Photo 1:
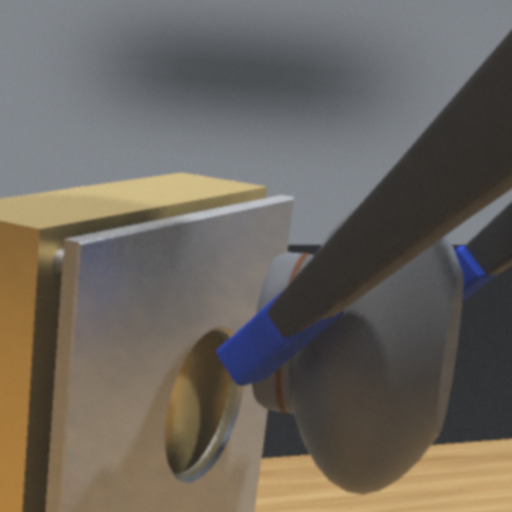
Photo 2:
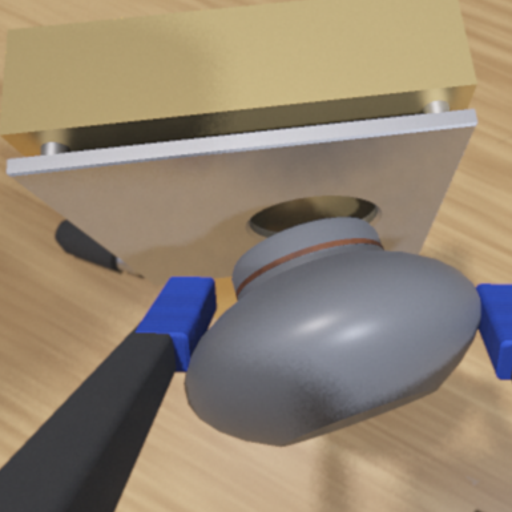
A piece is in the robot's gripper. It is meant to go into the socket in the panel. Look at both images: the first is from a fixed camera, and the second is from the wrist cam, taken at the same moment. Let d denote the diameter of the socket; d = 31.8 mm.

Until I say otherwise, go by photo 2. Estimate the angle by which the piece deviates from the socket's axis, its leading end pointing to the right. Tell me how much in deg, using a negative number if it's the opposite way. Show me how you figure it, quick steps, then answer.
Leading end at [304, 253]
30 mm back along its center line: [352, 395]
If it were straight, that would be at [320, 403]
The difference has a component of 33.0 px to the right
At about 5.32 px/mm, that's 33.0 / 5.32 = 6.2 mm
Its rear end leans asin(6.2 / 30) = 12° that way, so its leading end points to the left
So: -12

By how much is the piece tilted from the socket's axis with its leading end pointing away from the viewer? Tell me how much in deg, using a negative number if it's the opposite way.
3

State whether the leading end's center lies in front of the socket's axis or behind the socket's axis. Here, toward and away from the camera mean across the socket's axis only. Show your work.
Photo 2: leading end at [304, 253], socket at [314, 223]
Photo 1: leading end at [270, 330], socket at [206, 405]
Let g be the gap along the axis, d the offset away from photo 2's camera, and s the offset to the right in photo 2
s ≈ -3.1 mm
In photo 2 it looks 5.8 mm out along the axis: 0.94 g + 0.35 d = 5.8
In photo 1 it looks -17.6 mm across the axis (down is positive): 0.94 d - 0.33 s = -17.6
Solving: g = 13.5 mm, d = -19.8 mm
So: in front
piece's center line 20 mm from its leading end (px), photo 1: [373, 343]
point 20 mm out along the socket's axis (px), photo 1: [293, 429]
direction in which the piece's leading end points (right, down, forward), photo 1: [-0.93, -0.13, 0.35]
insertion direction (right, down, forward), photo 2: [-0.12, -0.94, 0.31]
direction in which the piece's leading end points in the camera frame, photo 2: [-0.33, -0.88, 0.34]
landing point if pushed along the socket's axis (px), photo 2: [297, 192]
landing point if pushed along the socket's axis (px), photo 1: [210, 316]

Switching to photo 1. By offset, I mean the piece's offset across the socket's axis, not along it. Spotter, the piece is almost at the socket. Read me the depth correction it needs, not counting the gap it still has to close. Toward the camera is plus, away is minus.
-8.7 mm

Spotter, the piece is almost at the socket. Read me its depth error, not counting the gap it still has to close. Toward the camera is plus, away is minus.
+8.7 mm

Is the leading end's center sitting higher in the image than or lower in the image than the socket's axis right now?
higher

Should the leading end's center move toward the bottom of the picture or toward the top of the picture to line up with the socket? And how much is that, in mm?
18.0 mm down
